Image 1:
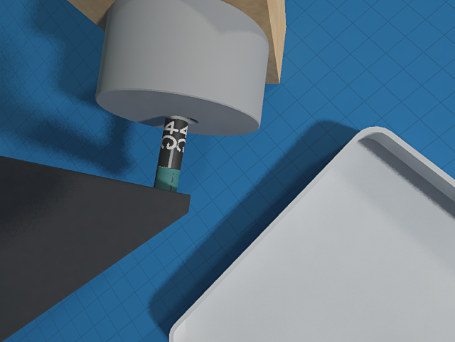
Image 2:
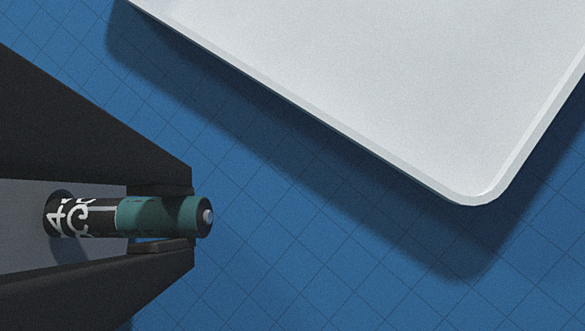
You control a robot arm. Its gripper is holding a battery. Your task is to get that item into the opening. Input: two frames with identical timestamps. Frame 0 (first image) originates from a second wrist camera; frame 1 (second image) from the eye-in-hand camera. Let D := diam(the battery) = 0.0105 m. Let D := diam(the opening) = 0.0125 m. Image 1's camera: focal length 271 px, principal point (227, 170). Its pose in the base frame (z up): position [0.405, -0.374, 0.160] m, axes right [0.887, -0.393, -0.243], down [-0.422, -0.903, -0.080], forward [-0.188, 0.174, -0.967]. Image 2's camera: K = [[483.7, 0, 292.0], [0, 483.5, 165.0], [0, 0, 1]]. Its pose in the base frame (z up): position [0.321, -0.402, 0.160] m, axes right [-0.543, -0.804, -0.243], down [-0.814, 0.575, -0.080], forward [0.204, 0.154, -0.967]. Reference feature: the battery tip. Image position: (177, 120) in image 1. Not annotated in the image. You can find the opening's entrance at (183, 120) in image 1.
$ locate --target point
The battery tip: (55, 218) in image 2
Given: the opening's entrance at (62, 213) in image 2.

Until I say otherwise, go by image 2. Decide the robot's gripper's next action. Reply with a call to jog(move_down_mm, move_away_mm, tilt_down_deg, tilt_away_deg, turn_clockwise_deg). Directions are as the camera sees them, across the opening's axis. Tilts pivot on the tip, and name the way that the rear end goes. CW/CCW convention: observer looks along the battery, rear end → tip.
jog(-1.1, 4.5, -2, 0, 0)
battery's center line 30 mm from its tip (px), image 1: (165, 185)
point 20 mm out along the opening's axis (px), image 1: (178, 162)
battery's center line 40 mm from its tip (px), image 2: (190, 217)
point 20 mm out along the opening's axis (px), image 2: (125, 210)
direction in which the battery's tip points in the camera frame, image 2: [-0.97, 0.03, 0.25]
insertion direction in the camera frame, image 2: [-0.97, 0.07, 0.24]
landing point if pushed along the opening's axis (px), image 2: (50, 218)
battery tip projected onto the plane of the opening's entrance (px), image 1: (177, 117)
